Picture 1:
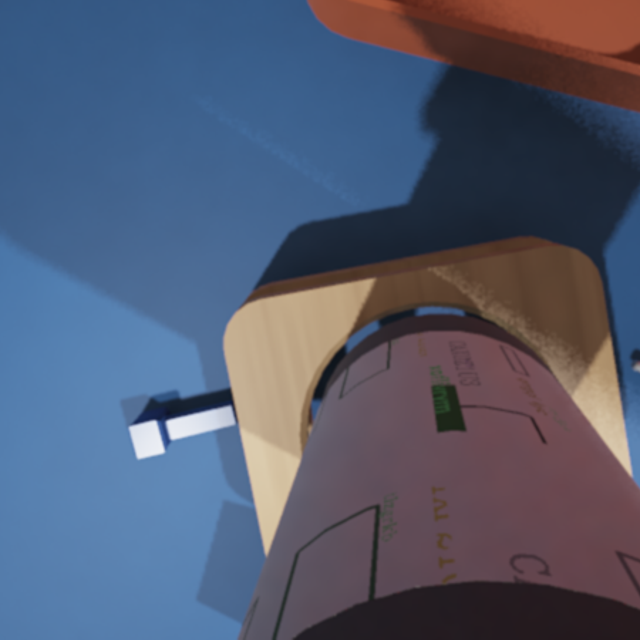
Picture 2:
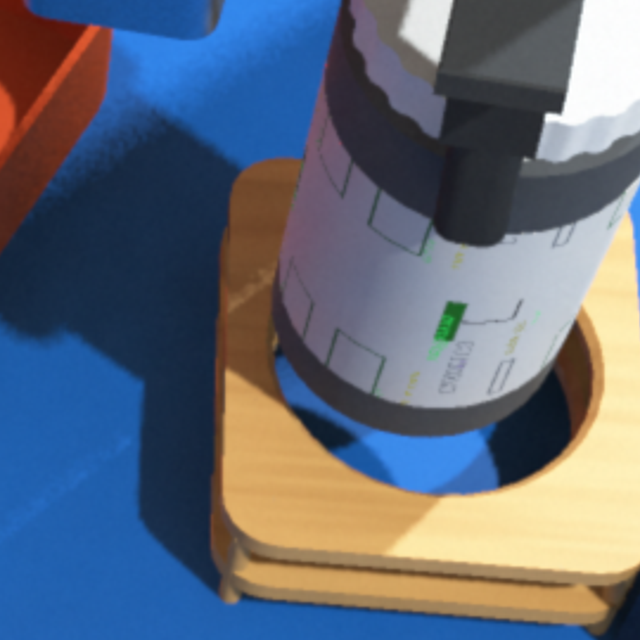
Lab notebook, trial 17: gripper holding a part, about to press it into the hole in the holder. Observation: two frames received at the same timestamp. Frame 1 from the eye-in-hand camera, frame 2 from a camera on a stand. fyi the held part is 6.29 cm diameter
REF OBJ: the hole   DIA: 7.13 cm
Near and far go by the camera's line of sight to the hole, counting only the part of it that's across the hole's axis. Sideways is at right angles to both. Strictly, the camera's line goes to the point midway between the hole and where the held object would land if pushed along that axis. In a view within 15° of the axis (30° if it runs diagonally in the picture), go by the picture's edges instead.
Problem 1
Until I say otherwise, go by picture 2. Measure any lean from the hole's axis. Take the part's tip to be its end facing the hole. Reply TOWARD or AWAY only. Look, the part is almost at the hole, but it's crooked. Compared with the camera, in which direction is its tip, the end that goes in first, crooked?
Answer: AWAY
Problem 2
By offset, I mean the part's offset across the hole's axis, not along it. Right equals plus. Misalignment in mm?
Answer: -7.0 mm
